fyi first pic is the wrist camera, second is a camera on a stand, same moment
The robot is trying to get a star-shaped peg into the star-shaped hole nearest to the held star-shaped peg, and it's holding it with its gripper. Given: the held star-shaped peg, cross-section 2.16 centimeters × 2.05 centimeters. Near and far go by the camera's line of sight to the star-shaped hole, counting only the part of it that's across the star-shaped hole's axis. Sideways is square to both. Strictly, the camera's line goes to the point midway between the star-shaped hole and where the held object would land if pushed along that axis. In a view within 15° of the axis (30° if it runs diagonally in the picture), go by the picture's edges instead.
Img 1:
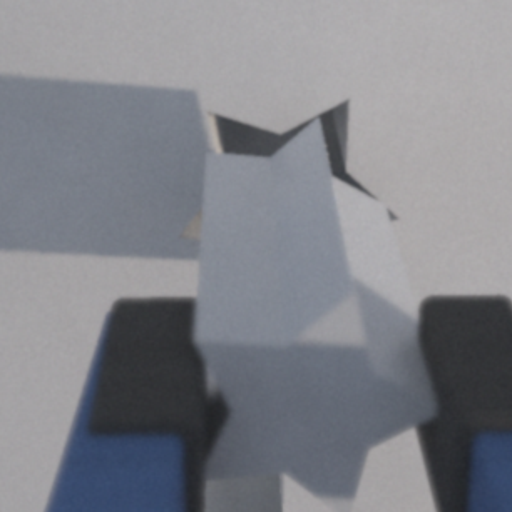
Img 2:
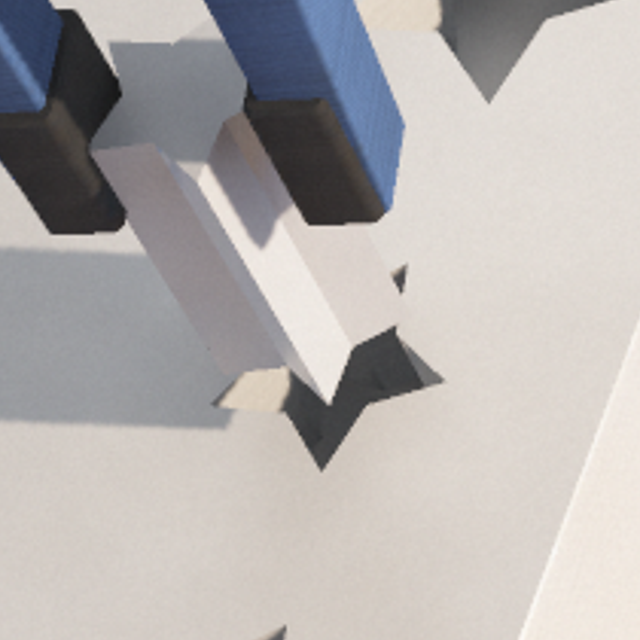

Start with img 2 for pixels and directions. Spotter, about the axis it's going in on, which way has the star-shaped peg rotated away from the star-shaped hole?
Counterclockwise
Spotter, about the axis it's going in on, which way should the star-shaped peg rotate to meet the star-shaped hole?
Clockwise
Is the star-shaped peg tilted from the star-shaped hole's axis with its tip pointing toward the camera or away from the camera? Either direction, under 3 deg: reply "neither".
neither
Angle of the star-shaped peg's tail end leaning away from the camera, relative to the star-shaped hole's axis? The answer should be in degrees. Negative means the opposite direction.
0
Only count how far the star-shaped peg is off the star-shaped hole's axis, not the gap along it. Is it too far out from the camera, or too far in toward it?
Too far out from the camera, 1 mm.
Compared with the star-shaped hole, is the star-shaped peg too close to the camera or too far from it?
Too far
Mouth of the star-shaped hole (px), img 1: (285, 195)
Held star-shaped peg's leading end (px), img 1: (286, 205)
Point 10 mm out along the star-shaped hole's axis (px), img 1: (289, 228)
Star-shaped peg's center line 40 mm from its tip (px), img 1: (305, 385)
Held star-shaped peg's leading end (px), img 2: (312, 319)
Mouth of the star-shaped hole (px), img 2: (329, 359)
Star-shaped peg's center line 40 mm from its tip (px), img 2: (194, 114)
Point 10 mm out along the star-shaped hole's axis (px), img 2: (302, 312)
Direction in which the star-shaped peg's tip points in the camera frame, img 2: [0.24, 0.53, 0.81]
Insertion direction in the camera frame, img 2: [0.24, 0.53, 0.81]
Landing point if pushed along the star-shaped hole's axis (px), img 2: (330, 349)
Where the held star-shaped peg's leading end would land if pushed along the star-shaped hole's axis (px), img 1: (284, 185)
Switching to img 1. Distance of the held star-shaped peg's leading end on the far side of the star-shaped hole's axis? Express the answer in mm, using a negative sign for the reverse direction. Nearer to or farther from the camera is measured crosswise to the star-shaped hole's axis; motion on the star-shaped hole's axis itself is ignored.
-1
